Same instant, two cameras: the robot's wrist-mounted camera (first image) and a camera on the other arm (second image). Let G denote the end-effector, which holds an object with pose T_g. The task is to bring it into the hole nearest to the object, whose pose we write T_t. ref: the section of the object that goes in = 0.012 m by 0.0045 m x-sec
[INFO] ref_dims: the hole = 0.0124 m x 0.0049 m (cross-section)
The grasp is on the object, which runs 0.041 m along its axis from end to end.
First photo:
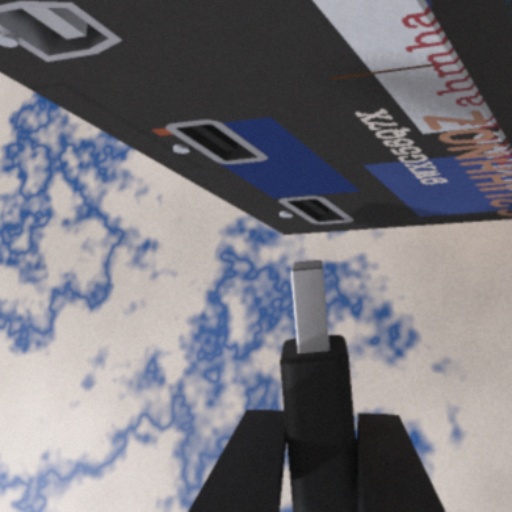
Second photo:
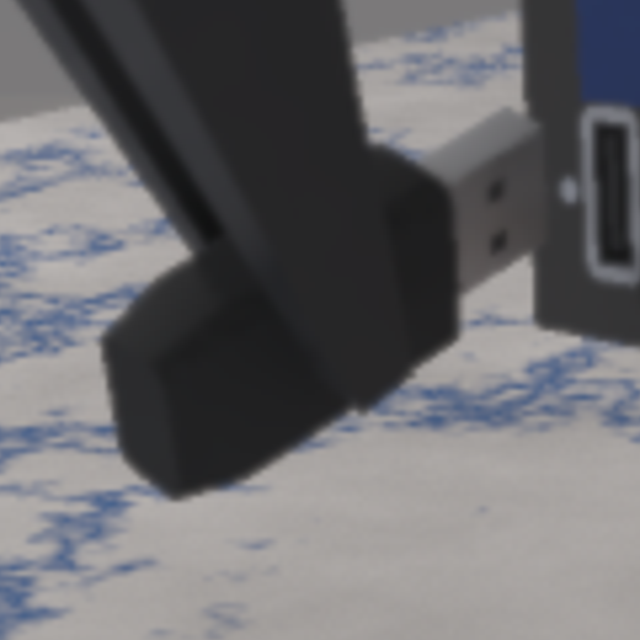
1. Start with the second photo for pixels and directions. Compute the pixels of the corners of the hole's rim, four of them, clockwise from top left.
(591, 119), (629, 123), (634, 271), (597, 264)
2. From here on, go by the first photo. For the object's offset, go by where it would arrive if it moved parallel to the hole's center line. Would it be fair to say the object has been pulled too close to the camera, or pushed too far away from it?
pulled
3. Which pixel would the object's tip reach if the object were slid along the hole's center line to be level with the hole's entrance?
(309, 205)
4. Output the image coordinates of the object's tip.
(306, 264)
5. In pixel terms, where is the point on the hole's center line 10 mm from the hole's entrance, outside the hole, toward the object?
(315, 275)
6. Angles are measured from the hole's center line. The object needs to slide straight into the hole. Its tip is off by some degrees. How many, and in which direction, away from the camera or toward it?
18 degrees, toward the camera.
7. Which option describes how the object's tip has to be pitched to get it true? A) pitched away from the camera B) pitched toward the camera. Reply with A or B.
A
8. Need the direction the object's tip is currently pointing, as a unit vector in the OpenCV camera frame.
[-0.09, -1.00, -0.02]
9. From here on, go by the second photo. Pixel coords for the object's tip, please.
(528, 173)
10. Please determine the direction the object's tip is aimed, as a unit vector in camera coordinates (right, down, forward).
[0.74, -0.52, 0.42]
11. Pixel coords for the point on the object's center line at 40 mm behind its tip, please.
(152, 412)
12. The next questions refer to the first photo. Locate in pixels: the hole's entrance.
(317, 210)
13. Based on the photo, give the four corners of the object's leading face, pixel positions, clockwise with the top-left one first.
(292, 261), (321, 259), (322, 266), (290, 269)
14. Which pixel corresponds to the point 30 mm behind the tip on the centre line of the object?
(324, 468)
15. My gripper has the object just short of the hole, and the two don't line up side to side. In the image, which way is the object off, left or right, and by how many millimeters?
Left, 1.3 mm
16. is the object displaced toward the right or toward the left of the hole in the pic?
toward the left
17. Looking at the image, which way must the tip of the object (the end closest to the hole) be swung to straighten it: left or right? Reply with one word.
right
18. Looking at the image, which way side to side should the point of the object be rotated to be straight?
Right
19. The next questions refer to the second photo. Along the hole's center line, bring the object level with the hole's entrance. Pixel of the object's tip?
(611, 158)
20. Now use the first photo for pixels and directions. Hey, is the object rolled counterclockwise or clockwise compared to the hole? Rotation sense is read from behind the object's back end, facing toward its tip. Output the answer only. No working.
Clockwise
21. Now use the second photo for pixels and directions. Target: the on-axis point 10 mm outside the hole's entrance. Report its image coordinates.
(520, 212)
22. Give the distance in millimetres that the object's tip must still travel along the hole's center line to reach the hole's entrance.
9.0 mm
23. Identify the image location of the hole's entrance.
(613, 195)
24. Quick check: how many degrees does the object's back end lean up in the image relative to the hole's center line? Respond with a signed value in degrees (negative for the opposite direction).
-19
